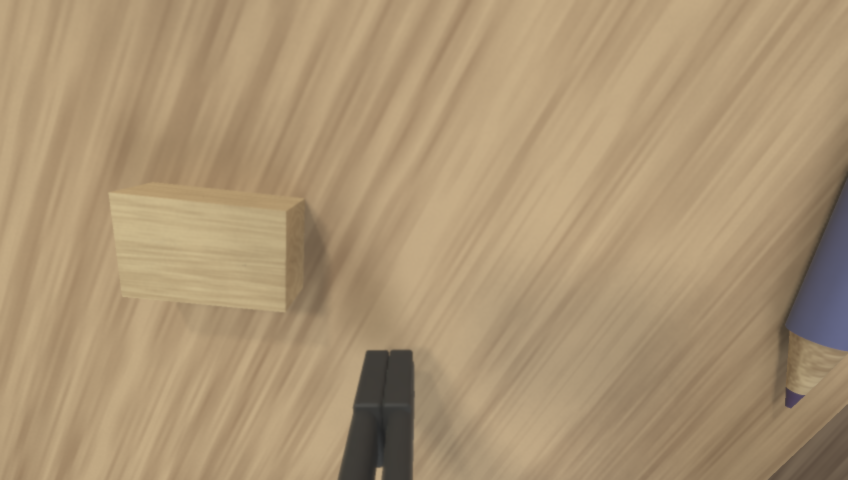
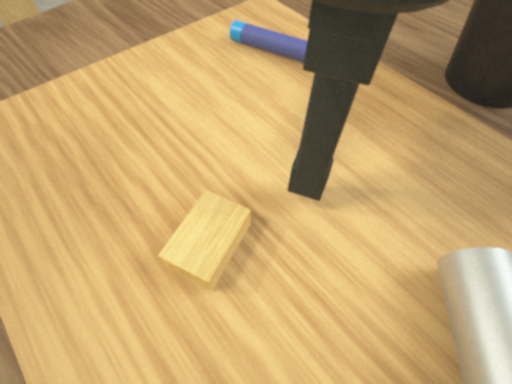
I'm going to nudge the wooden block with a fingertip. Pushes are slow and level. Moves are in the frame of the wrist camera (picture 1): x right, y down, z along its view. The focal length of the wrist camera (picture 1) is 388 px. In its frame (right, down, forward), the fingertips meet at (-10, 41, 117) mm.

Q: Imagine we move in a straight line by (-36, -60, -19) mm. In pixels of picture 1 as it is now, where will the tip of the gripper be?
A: (242, 165)

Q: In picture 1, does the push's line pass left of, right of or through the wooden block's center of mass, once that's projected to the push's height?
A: Right of it

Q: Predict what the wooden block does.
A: It slides, and turns counterclockwise by about 30° (seen from above).
